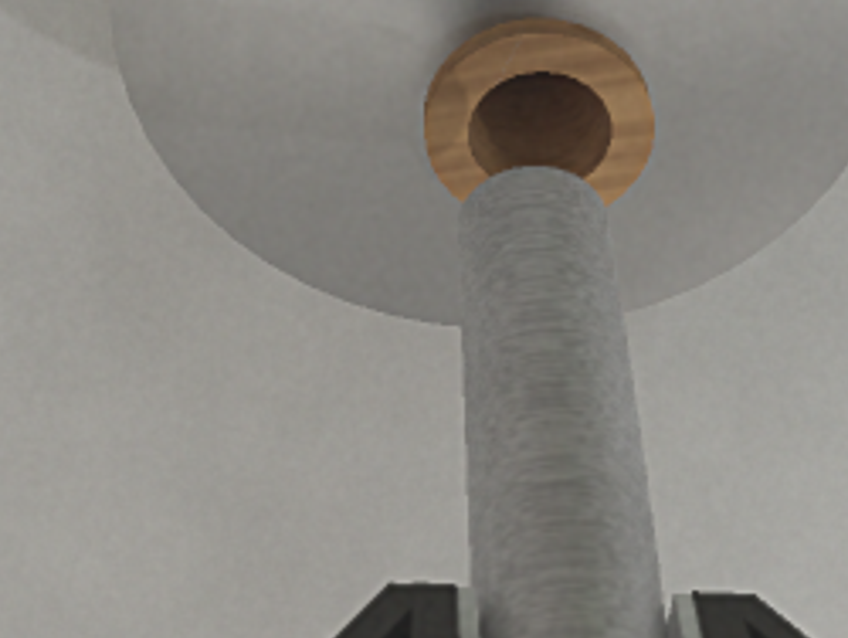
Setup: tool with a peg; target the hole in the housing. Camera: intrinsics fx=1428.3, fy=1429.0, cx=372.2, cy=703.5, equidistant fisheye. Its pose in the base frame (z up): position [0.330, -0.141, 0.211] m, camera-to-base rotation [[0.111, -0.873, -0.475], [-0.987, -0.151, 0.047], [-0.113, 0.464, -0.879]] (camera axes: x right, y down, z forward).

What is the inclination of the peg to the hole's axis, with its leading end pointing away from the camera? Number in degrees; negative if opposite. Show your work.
If it were straight, the peg would be seen about 35° from end-on
It's seen about 38° from end-on
Its rear end leans 38 - 35 = 3° further from the camera, so its leading end points nearer to the camera
Answer: -3
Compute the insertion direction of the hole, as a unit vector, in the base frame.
[0.43, 0.14, -0.89]
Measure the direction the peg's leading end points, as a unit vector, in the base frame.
[0.48, 0.14, -0.87]
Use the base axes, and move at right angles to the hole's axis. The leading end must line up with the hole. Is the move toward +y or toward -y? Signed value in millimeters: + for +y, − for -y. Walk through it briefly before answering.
Move to the right ≈ 2.1 mm, along [0.27, -0.96, -0.02]
Move further from the camera ≈ 0.4 mm, along [-0.86, -0.23, -0.45]
y: 2.1 × -0.96 + 0.4 × -0.23 = -2.1 mm
Answer: -2.1
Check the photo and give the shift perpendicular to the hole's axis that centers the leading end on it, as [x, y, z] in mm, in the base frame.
[0.2, -2.1, -0.2]
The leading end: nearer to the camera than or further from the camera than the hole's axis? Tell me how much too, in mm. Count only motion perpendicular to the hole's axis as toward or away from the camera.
0.4 mm nearer
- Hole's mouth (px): (540, 133)
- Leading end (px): (532, 226)
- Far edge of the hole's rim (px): (548, 191)
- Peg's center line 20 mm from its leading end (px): (546, 364)
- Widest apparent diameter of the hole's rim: 145 px
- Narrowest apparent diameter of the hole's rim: 120 px
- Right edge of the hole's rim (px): (612, 125)
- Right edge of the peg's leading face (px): (607, 218)
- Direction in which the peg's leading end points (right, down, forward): [0.02, -0.84, 0.54]
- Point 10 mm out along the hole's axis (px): (547, 183)
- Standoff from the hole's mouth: 18.1 mm
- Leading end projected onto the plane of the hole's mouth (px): (520, 132)
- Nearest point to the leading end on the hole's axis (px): (554, 227)
